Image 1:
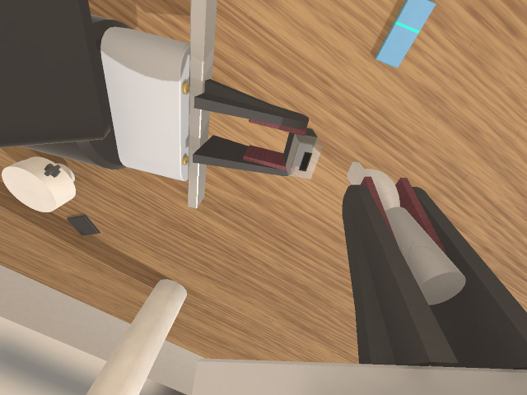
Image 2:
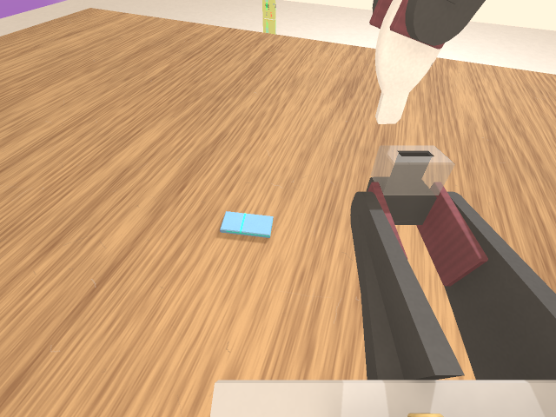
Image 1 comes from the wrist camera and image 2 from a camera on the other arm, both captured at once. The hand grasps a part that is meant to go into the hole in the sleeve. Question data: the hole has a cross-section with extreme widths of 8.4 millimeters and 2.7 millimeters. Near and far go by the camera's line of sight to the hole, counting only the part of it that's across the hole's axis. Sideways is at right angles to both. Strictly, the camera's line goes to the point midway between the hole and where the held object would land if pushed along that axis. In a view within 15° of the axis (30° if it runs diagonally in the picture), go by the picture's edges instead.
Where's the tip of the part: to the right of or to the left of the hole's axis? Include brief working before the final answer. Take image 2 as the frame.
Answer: Tip at [386, 122], hole at [415, 153]
Gap along the axis ≈ 0.8 mm
Pushed straight in, it lands at [385, 125]
Its miss has a component of 37.3 px to the left
Scale that way ≈ 3.38 px/mm
Offset = 37.3 / 3.38 = 11.0 mm
So: left
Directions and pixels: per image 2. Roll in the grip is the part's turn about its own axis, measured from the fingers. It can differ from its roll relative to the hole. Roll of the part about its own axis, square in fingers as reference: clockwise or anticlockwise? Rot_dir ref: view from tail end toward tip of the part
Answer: clockwise
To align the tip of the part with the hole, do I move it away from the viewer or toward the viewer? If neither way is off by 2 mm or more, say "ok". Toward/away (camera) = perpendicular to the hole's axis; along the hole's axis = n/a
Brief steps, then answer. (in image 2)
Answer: Image 2: tip at [386, 122], hole at [415, 153]
Image 1: tip at [351, 168], hole at [305, 161]
Let g be the gap along the axis, d the offset away from image 2's camera, and s the offset to the right in image 2
s ≈ -11.0 mm
In image 2 it looks 7.7 mm out along the axis: 0.92 g + 0.4 d + 0.03 s = 7.7
In image 1 it looks 11.0 mm out along the axis: 0.48 g + 0.8 d + 0.37 s = 11.0
Solving: g = 0.7 mm, d = 18.4 mm
So: toward
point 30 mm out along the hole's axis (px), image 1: [322, 201]
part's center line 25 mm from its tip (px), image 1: [373, 198]
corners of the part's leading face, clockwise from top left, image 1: [352, 162], [356, 162], [350, 174], [347, 173]
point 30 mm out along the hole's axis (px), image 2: [469, 19]
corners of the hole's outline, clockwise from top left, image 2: [398, 151], [427, 151], [432, 155], [402, 155]
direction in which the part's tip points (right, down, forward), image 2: [0.03, 0.72, 0.69]
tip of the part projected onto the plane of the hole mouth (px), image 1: [351, 167]
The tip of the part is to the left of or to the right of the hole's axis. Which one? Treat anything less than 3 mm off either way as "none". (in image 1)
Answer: right
